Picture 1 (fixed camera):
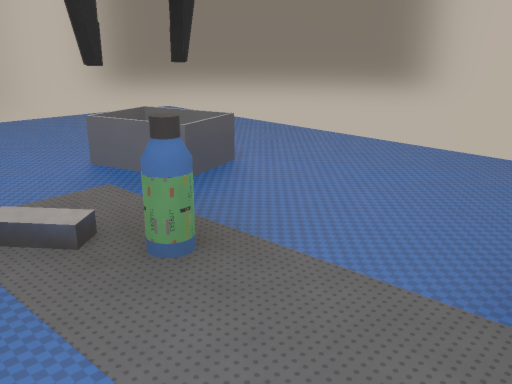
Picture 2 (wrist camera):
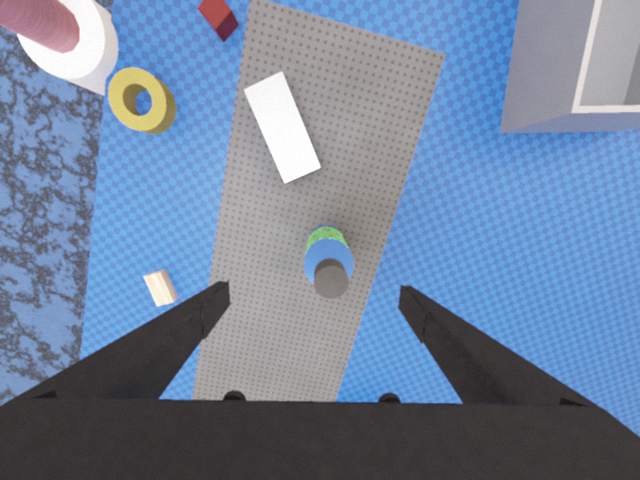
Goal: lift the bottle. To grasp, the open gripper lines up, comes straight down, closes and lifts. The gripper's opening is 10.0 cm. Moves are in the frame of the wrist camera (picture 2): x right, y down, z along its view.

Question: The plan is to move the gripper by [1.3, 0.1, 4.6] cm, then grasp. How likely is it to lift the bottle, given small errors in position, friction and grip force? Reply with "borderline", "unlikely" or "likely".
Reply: borderline

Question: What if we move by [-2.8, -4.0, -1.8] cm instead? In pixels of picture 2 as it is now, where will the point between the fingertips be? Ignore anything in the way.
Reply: [259, 225]

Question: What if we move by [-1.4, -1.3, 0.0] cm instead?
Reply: [290, 273]
